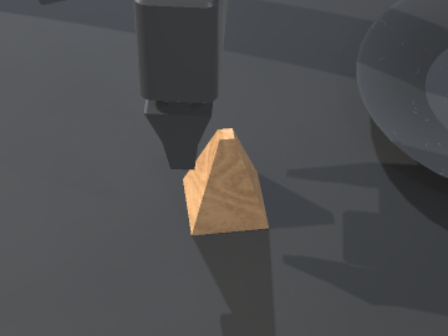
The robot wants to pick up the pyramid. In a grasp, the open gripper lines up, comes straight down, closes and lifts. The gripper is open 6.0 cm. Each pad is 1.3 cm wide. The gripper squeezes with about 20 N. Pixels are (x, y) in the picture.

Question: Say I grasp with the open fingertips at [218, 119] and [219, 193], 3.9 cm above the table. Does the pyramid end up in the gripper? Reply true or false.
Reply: true
